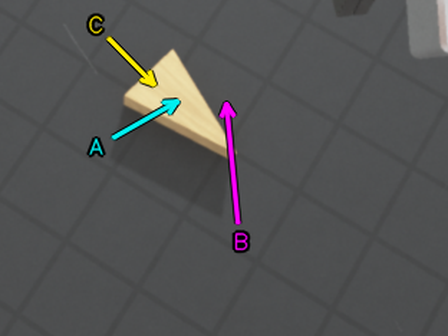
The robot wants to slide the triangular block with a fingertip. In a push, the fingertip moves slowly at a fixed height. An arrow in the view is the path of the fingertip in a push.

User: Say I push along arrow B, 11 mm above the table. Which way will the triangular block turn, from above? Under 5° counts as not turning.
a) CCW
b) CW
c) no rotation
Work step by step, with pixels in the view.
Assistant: The push goes from [237, 222] to [226, 104].
In the view, it goes mostly up.
The center of mass is at [176, 103].
The push's line passes right of the center of mass.
Pushing up, right of the center of mass, turns it counterclockwise.
Answer: a
